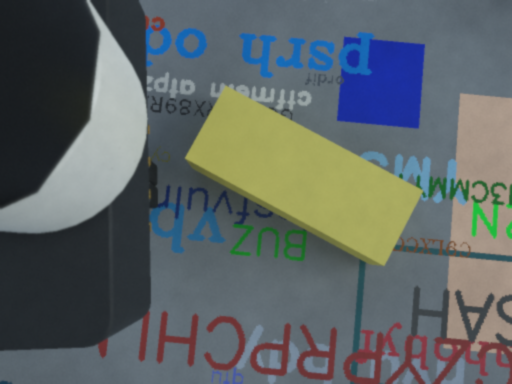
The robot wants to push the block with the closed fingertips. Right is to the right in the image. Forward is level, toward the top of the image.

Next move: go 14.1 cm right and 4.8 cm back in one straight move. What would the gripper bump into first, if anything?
The block
